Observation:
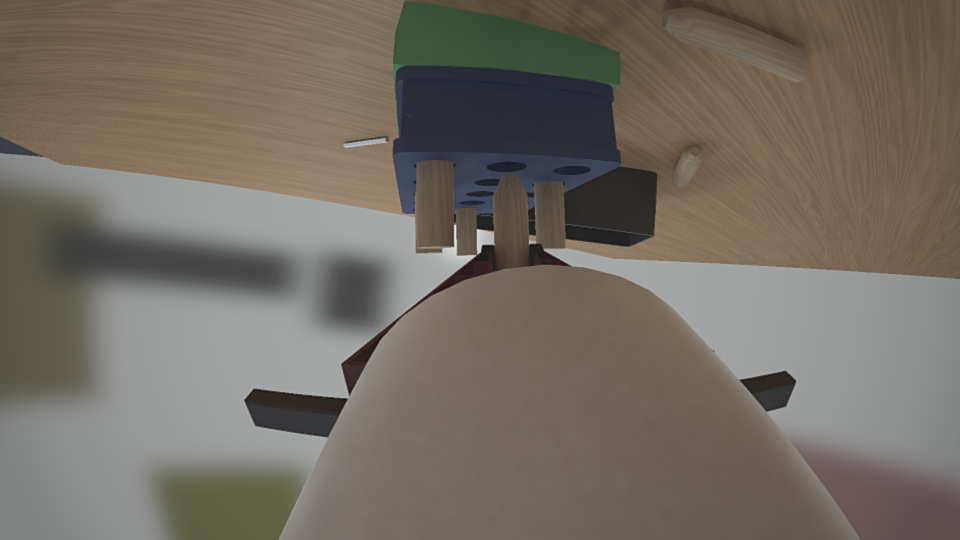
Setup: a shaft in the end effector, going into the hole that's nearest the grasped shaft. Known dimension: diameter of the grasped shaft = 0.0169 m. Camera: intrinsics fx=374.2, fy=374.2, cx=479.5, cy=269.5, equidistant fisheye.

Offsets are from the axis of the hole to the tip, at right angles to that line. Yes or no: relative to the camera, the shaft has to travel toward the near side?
Yes

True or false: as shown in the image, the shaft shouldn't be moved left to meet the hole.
False

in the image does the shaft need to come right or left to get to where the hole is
left

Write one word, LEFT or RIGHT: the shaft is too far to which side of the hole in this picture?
RIGHT
